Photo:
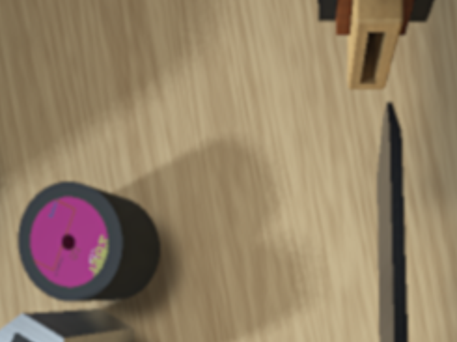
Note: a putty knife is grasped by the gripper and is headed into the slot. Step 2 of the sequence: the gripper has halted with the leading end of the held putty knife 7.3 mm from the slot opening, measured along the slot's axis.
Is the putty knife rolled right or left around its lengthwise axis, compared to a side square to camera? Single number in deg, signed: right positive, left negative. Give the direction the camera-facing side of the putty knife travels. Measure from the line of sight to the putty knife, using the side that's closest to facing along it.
11
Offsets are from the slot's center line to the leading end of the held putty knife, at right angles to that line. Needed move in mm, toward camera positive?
1.8 mm
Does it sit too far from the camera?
Yes.
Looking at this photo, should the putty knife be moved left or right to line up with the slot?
It should be moved left.
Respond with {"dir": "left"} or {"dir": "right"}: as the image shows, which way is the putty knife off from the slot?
{"dir": "right"}
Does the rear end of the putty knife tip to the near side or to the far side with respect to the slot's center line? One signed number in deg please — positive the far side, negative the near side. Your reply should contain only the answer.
-11
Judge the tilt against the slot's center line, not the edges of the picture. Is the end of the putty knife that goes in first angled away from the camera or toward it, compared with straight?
away
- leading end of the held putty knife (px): (387, 110)
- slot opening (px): (372, 60)
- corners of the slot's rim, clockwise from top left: (367, 31), (387, 31), (375, 84), (359, 84)
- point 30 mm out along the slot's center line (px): (371, 250)
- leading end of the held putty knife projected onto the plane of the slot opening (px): (387, 66)
